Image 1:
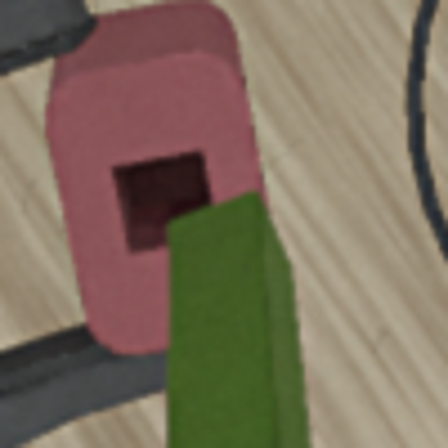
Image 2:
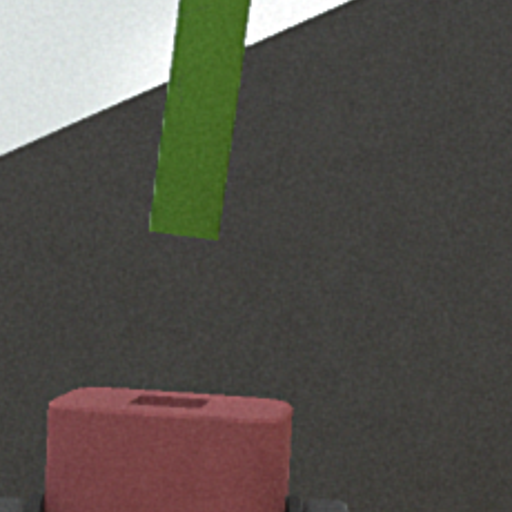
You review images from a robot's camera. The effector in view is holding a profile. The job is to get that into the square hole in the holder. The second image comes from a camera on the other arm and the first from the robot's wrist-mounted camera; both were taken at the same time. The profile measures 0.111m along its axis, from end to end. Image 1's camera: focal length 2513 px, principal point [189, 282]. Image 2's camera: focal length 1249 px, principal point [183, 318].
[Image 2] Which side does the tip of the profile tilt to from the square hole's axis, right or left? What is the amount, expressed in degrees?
5° left

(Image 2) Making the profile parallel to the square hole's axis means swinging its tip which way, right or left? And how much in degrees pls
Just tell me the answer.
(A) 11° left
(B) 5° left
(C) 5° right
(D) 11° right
C

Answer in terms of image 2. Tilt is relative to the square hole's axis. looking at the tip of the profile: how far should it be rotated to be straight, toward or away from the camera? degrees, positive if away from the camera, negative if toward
-3°

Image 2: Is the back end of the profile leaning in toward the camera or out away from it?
toward

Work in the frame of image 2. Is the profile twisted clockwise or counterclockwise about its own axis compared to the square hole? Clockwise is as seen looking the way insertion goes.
Counterclockwise

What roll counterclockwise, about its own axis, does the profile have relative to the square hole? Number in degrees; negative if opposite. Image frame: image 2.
12

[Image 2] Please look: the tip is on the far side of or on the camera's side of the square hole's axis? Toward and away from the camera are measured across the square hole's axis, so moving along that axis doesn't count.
Far side

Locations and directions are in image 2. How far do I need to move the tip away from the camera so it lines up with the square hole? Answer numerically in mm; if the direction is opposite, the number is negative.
-6.7
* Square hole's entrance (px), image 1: [165, 202]
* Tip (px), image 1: [231, 247]
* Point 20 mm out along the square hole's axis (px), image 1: [166, 253]
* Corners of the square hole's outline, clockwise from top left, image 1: [110, 166], [203, 148], [220, 237], [128, 255]
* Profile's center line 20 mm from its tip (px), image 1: [234, 327]
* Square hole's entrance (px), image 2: [170, 401]
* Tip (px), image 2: [182, 234]
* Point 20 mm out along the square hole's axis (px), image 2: [176, 260]
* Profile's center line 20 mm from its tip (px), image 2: [201, 96]
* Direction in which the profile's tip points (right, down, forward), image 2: [-0.13, 0.98, 0.11]
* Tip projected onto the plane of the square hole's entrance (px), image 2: [175, 395]
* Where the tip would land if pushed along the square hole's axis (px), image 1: [224, 187]

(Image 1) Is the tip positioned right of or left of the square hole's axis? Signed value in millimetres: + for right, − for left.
6.6

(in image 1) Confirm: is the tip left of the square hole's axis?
No
